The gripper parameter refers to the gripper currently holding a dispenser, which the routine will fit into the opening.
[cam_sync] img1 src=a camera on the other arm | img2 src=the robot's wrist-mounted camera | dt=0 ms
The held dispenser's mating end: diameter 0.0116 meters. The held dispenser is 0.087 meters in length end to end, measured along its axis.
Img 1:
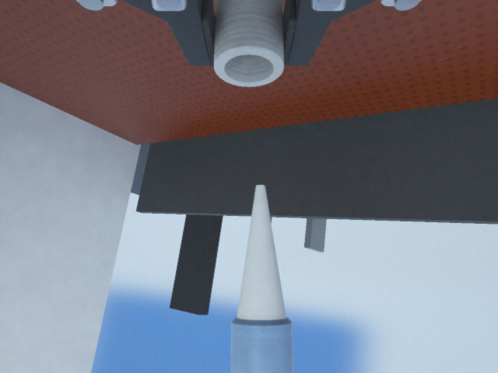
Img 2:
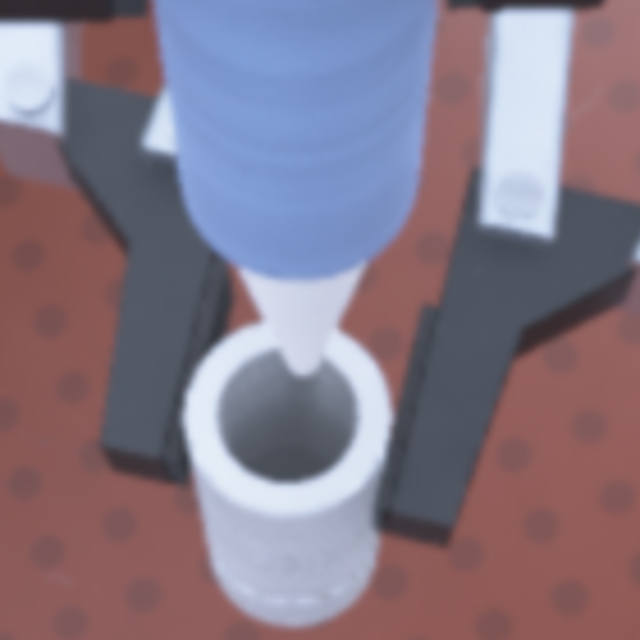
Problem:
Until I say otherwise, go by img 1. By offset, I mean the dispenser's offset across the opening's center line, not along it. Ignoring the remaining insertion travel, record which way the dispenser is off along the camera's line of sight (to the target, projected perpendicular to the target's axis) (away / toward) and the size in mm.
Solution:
Away, 5.3 mm

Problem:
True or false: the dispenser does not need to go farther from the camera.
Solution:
True
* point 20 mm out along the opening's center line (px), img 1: (249, 141)
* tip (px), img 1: (260, 185)
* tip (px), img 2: (303, 360)
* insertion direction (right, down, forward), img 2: [0.02, 0.17, 0.98]
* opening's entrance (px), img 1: (249, 69)
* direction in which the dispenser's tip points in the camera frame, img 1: [0.00, -0.97, 0.25]

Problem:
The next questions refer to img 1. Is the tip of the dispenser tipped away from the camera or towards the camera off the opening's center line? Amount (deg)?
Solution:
0 degrees
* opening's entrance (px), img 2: (287, 415)
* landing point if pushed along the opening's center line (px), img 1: (259, 80)
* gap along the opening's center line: 30.2 mm
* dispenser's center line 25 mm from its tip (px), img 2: (300, 222)
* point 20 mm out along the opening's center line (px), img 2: (284, 335)
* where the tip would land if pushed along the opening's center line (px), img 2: (305, 477)
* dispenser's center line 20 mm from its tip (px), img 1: (261, 266)

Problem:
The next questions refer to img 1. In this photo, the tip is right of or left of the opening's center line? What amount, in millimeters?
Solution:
2.8 mm right

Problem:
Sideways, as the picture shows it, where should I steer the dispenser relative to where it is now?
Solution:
Further left
